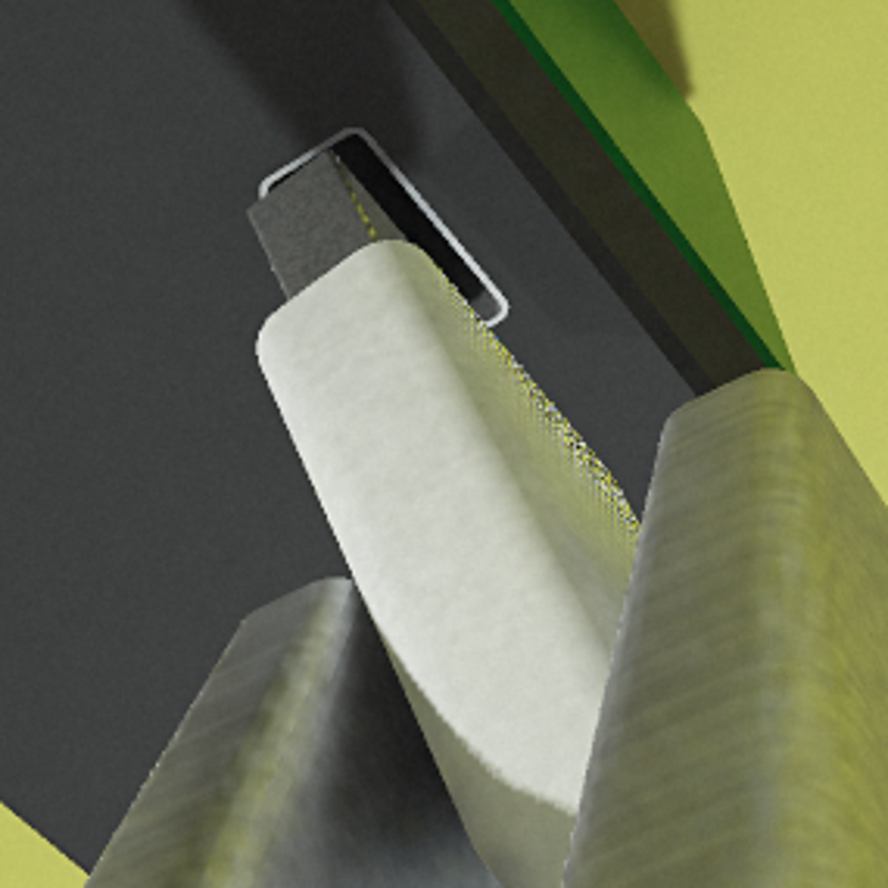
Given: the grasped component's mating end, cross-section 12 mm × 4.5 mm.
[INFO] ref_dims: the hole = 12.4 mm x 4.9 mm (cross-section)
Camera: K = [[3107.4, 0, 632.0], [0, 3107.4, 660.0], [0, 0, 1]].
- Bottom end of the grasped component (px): [364, 267]
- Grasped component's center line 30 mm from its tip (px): [579, 688]
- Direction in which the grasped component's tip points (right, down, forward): [-0.32, -0.60, 0.73]
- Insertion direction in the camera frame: [-0.20, -0.68, 0.70]
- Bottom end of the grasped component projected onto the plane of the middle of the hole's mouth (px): [352, 216]
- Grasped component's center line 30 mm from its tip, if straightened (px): [477, 757]
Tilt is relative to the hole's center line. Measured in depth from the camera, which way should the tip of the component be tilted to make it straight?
Toward the camera
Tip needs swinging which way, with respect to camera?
Toward the camera.
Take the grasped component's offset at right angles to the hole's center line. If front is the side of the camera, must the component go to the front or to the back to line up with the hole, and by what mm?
To the back, 2.3 mm.
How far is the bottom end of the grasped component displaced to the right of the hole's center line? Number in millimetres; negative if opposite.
-1.2
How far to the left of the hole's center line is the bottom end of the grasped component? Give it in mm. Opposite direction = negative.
1.2
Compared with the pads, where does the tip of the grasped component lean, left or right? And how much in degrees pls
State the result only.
Left, 16 deg
